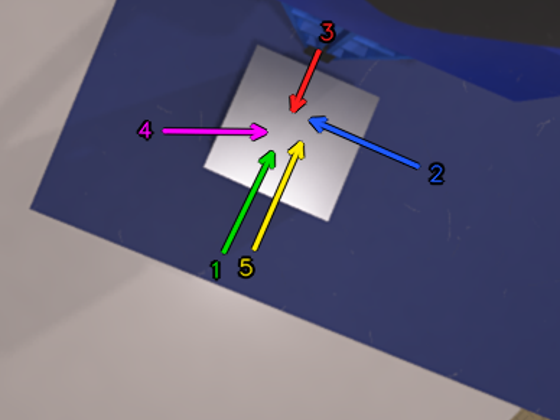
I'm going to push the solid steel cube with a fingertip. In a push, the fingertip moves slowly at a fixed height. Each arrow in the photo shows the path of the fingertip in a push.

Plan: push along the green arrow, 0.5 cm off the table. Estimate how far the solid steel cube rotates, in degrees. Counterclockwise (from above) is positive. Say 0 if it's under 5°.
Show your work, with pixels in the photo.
The push goes from (224, 251) to (271, 153).
In the photo, it goes mostly up.
The center of mass is at (286, 133).
The push's line passes through the center of mass.
Pushing up, through the center of mass, slides it with almost no turn.
Answer: 0
